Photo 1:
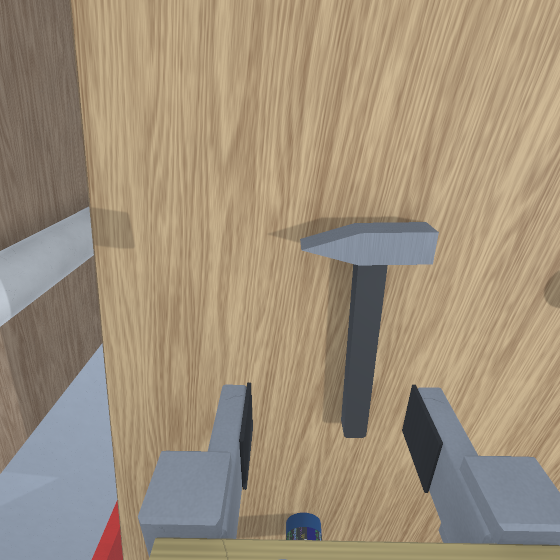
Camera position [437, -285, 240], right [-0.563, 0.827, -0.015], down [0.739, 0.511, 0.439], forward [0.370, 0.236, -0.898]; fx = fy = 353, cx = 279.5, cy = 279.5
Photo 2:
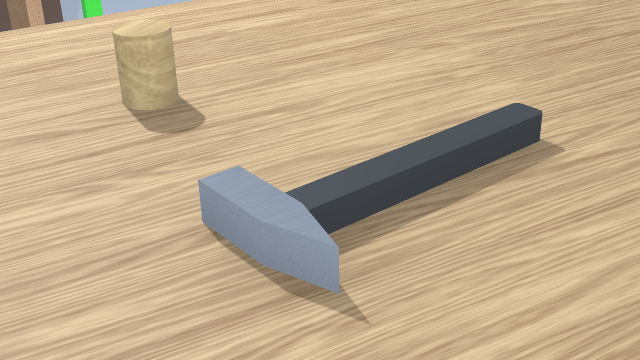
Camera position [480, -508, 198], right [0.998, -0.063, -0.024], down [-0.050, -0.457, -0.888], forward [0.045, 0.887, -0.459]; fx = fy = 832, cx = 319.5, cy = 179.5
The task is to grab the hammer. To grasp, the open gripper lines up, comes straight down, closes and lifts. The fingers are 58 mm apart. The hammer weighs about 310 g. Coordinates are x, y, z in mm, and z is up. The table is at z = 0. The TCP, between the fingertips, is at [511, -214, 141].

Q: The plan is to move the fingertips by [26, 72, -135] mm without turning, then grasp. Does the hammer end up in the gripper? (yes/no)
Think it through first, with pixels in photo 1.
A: Open fingertips: [326, 335] and [399, 336]
Their height above the table: 6 mm
Way in: clear.
The fingers overlap it by 10 mm from their tips.
Width at the pads: 20 mm
Once gripped, the pads press on it head-on.
Weight: about 310 g
Center of mass: [375, 258], 68 mm horizontally from the middle of where it's gripped
The pads can hold that.
Answer: yes

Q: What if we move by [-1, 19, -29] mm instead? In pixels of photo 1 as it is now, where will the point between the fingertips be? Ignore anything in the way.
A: [356, 374]

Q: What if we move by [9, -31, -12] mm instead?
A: [248, 364]

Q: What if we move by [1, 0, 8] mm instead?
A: [329, 424]

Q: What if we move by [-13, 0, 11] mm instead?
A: [356, 407]
